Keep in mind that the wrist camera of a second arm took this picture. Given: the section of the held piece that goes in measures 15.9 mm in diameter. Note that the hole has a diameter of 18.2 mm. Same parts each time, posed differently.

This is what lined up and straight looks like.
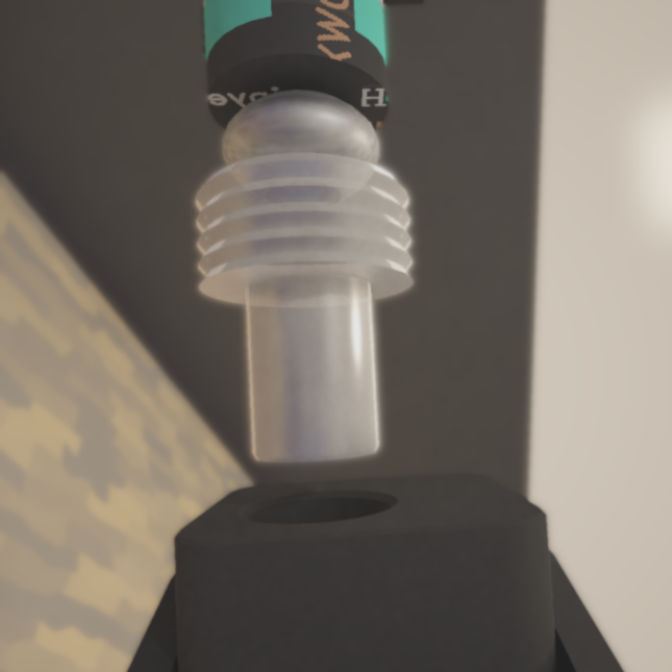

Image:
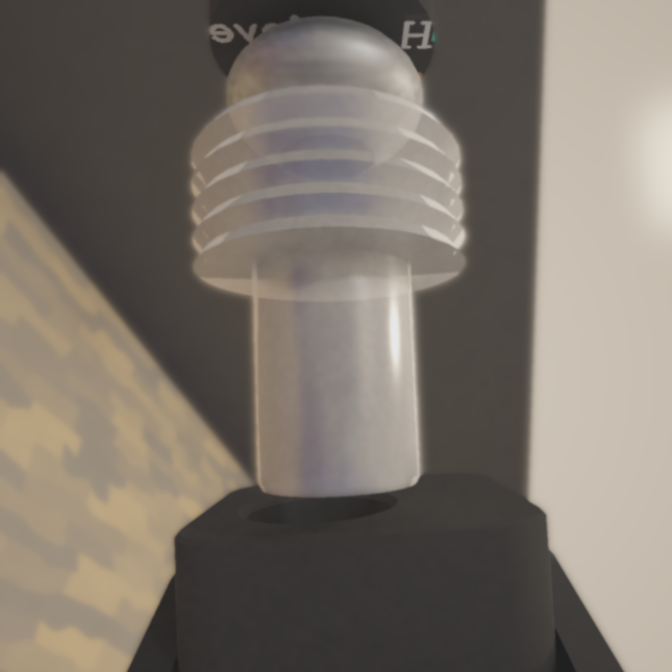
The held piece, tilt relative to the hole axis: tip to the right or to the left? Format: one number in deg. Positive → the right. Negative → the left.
-1
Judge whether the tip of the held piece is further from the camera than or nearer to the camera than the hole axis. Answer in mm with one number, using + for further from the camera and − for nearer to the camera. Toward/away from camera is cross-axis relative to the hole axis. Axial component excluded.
-14.9
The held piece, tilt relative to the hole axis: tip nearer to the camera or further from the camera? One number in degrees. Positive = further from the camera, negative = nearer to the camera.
-2
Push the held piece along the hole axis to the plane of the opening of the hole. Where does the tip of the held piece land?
(342, 532)

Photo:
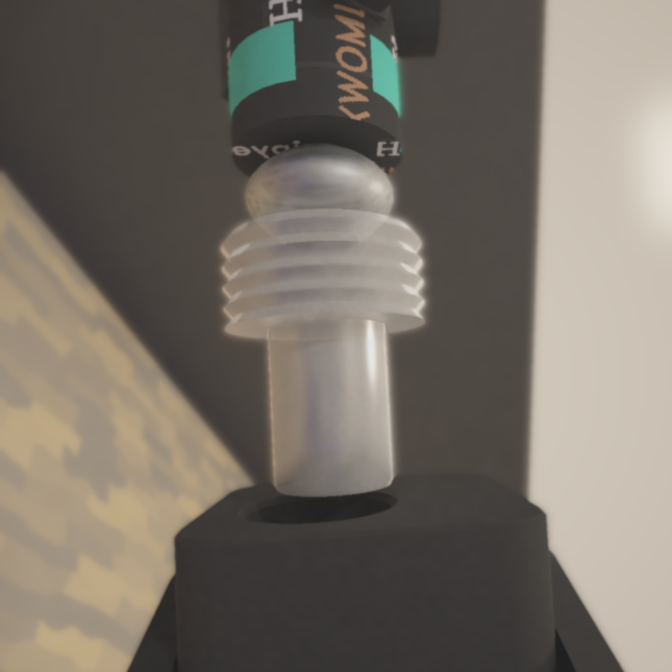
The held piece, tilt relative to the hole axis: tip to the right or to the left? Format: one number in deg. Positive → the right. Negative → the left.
0
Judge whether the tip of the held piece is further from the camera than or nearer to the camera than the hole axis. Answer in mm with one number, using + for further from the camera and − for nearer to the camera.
4.0
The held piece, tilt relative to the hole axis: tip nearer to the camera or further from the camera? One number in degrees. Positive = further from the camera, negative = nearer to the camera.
0
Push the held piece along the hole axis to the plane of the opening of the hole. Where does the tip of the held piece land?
(335, 497)

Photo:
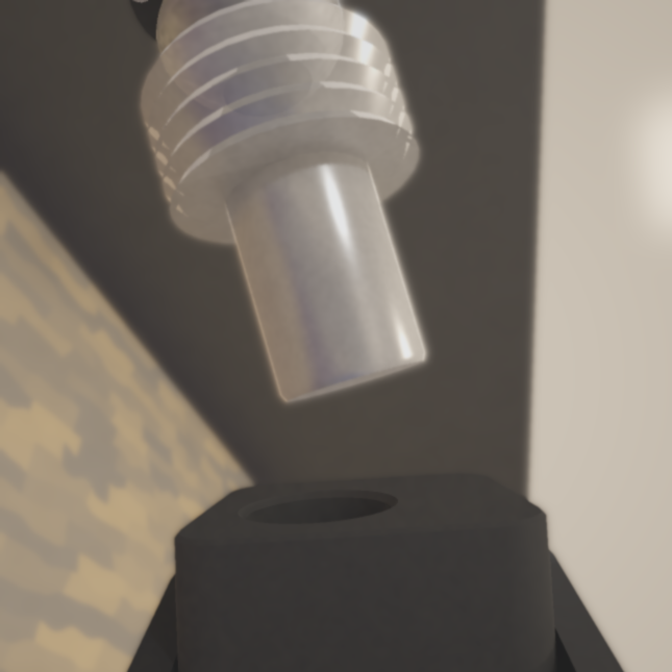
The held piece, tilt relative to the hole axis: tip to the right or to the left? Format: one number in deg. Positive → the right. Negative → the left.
14
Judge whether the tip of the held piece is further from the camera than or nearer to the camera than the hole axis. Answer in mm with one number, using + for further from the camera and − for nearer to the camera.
-12.0
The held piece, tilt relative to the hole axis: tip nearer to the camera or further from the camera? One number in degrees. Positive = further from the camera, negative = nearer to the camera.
-2
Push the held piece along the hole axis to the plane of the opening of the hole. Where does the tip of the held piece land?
(362, 524)

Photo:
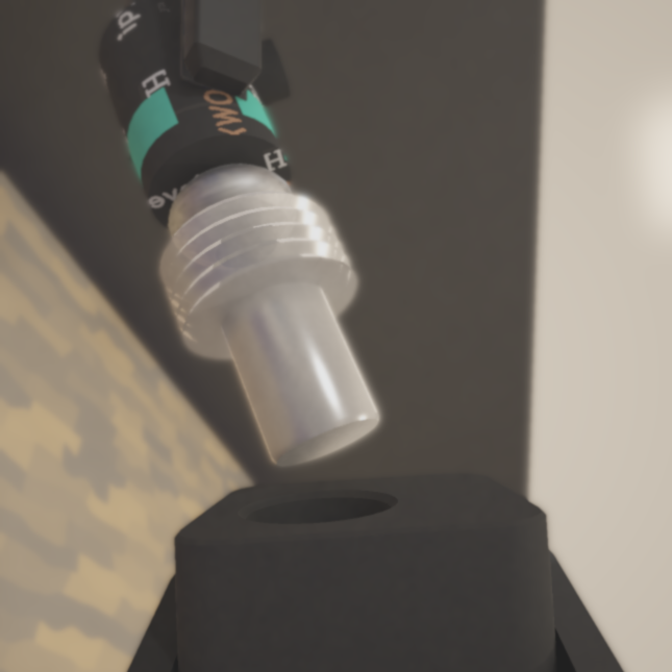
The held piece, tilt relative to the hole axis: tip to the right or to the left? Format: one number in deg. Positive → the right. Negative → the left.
19
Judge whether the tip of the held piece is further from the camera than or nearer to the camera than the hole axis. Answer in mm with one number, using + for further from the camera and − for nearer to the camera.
5.4
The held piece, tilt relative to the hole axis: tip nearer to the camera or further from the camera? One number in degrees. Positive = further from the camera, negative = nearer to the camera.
-17
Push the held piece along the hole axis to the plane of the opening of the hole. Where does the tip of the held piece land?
(331, 495)

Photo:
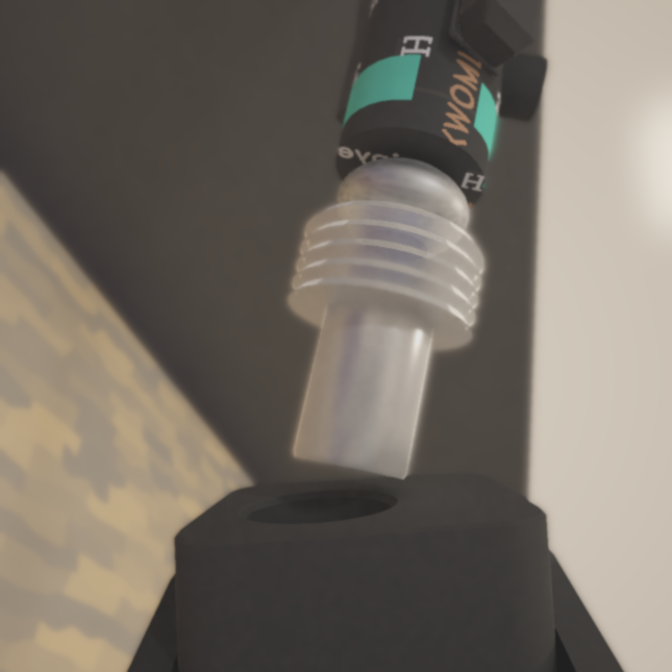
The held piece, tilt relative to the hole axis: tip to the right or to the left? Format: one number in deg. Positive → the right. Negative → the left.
-15
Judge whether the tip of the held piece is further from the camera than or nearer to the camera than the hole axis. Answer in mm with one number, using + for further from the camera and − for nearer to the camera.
4.9
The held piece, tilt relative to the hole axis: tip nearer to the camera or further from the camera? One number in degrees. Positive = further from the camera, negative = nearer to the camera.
-8
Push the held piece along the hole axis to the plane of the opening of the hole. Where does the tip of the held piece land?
(350, 495)
